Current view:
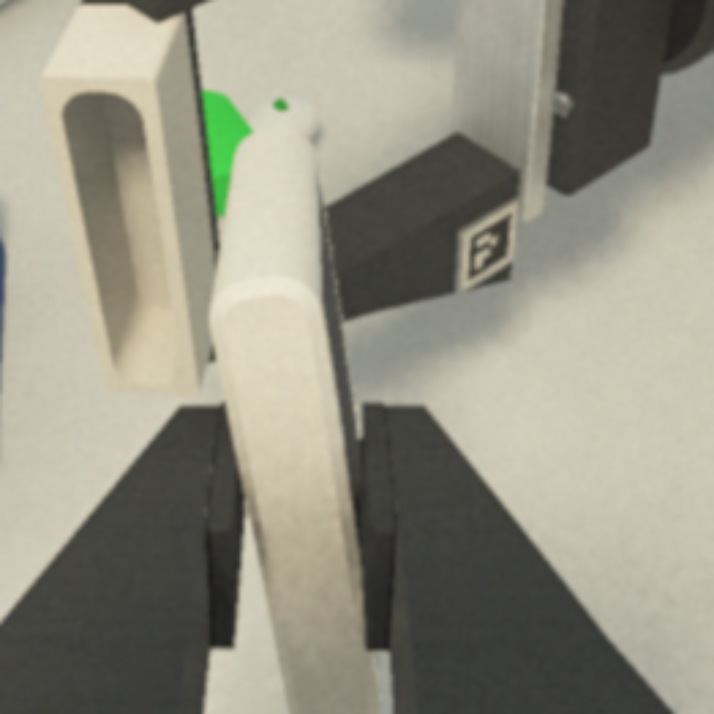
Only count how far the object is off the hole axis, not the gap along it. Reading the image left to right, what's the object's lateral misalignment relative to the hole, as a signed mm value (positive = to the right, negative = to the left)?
+26.7 mm
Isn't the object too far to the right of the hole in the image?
Yes
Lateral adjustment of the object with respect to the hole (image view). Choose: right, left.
Left
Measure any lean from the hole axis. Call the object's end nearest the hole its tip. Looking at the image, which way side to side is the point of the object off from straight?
Left
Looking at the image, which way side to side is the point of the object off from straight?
Left
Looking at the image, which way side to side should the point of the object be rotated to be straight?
Right
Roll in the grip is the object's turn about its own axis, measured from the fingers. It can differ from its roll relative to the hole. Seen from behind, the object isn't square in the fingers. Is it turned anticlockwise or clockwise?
anticlockwise
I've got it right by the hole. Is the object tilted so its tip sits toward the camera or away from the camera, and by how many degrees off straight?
Tip away from the camera, 21°
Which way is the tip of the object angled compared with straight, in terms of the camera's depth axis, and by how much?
Away from the camera, 21°
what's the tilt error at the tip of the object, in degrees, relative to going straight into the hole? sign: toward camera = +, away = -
-21°
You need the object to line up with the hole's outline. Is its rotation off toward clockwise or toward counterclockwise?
It's off toward counterclockwise.
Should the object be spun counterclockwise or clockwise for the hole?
Clockwise
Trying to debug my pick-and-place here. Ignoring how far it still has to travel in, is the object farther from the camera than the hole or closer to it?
Closer
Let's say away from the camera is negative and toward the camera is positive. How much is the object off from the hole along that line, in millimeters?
+10.8 mm
